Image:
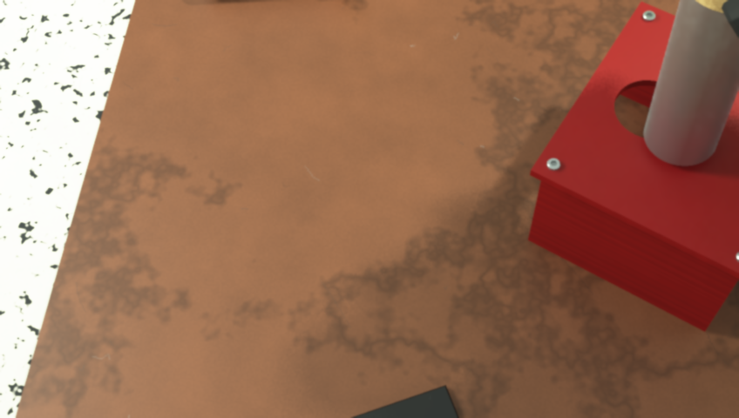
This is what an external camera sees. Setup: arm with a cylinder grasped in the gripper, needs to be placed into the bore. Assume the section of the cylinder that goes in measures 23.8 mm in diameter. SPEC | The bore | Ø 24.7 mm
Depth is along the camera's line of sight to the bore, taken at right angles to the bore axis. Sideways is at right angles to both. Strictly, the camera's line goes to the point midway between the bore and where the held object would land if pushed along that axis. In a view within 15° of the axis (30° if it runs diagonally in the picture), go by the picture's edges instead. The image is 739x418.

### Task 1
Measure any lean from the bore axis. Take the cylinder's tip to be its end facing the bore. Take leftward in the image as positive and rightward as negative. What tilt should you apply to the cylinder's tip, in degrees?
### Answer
2°
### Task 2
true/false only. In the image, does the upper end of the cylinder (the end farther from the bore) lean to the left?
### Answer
true
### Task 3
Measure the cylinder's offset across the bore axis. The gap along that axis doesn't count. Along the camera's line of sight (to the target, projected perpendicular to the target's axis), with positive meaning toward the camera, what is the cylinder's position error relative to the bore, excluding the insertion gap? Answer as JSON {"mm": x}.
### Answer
{"mm": 8.5}
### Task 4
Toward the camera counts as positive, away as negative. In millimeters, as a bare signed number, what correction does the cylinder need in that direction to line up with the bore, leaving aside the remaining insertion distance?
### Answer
-8.5
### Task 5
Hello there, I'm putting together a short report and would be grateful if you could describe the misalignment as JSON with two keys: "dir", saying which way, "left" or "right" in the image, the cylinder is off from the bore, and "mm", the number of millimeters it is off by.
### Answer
{"dir": "right", "mm": 12.1}
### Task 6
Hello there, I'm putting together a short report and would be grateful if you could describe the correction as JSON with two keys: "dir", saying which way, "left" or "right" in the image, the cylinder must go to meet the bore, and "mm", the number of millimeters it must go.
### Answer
{"dir": "left", "mm": 12.1}
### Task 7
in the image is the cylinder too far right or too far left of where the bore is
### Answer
too far right
